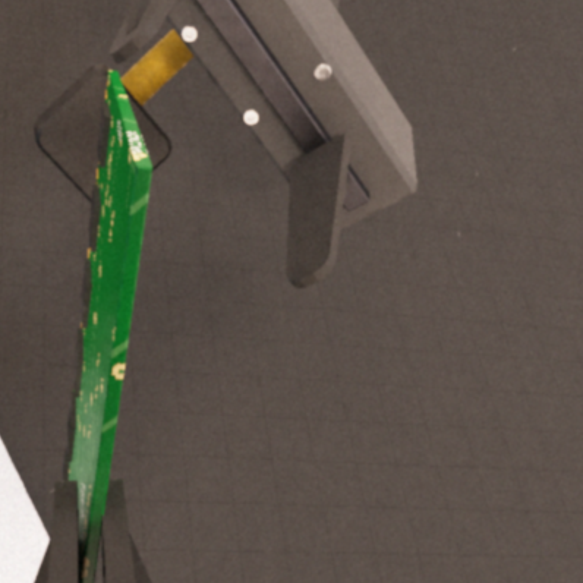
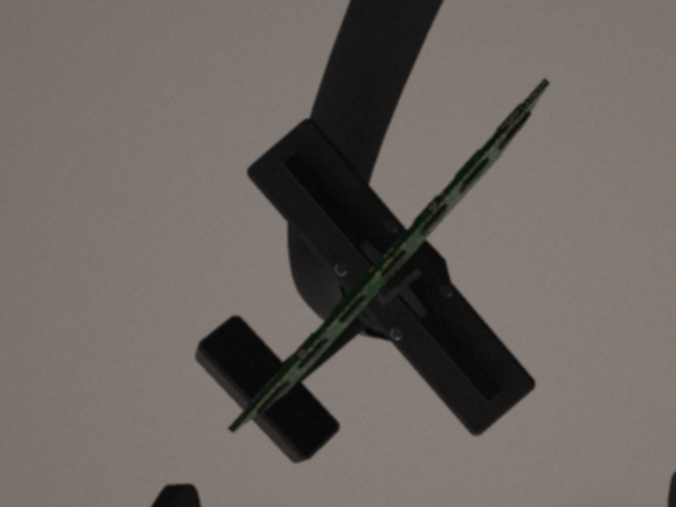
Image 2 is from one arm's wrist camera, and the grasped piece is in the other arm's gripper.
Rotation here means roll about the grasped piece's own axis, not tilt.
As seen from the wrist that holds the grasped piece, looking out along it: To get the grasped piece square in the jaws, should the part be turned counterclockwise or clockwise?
counterclockwise
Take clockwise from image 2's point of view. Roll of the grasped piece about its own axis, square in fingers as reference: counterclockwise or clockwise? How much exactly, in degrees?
7° counterclockwise
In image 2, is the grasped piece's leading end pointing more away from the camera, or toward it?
toward
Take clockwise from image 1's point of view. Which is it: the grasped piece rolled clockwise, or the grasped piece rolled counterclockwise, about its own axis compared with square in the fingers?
clockwise
